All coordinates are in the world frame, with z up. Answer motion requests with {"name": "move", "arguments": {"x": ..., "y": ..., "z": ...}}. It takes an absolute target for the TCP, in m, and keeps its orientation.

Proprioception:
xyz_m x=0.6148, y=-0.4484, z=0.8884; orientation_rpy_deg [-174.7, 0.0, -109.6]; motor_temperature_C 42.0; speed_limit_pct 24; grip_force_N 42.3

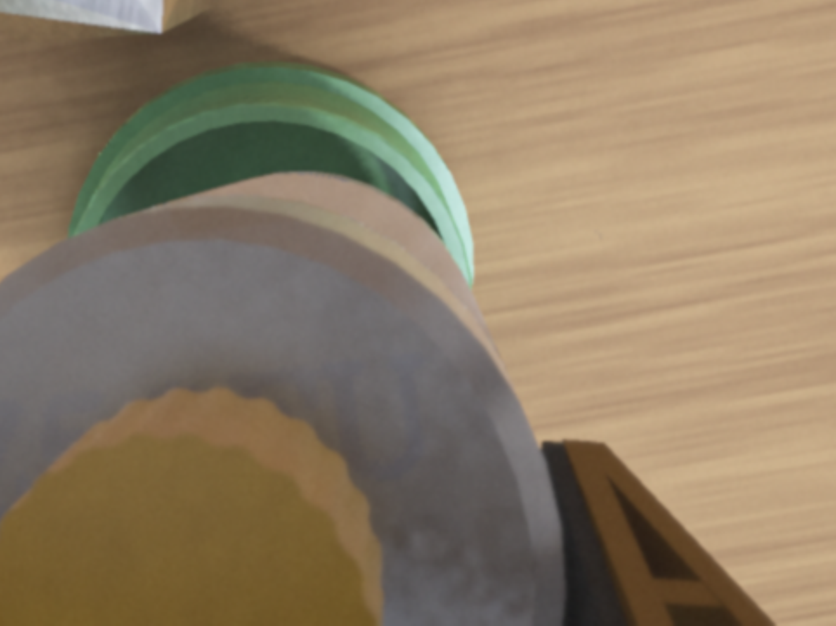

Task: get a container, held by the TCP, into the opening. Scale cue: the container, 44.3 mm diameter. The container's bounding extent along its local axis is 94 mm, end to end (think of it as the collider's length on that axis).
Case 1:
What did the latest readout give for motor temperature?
42.0 C

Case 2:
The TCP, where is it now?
x=0.6148, y=-0.4484, z=0.8884

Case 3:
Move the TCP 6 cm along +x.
{"name": "move", "arguments": {"x": 0.6748, "y": -0.4484, "z": 0.8884}}
